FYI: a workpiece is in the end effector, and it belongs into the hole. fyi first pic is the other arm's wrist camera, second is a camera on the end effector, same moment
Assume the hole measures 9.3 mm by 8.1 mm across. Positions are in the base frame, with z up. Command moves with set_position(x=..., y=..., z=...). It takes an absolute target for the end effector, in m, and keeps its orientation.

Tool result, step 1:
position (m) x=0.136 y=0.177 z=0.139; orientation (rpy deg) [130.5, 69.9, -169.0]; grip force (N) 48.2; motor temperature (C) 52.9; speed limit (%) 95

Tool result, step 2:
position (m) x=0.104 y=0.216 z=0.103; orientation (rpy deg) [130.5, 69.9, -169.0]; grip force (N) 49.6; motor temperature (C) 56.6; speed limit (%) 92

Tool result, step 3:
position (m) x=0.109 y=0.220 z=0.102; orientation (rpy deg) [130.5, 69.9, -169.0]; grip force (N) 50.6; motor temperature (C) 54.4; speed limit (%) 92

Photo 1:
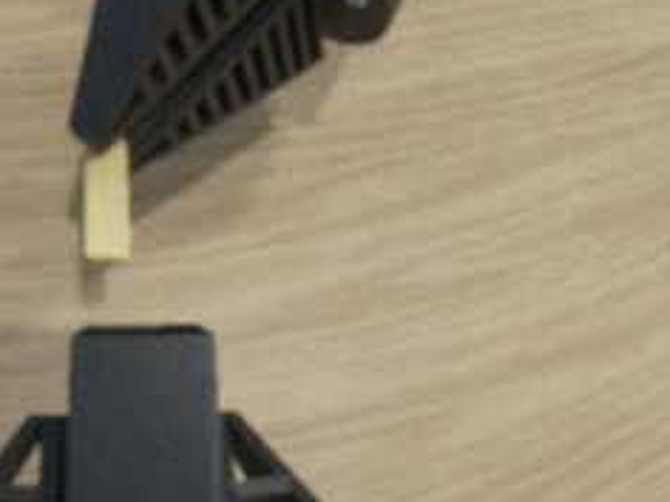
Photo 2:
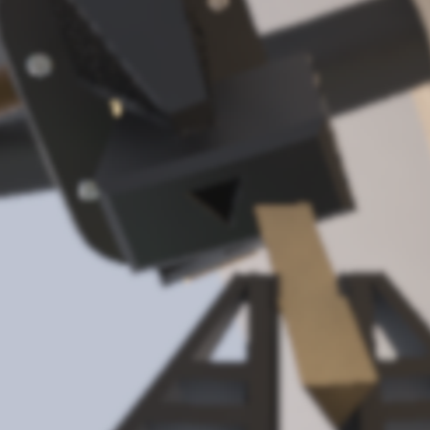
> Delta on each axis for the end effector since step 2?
x=0.005 y=0.004 z=-0.001

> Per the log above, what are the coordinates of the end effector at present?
x=0.109 y=0.220 z=0.102

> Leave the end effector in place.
set_position(x=0.109, y=0.220, z=0.102)
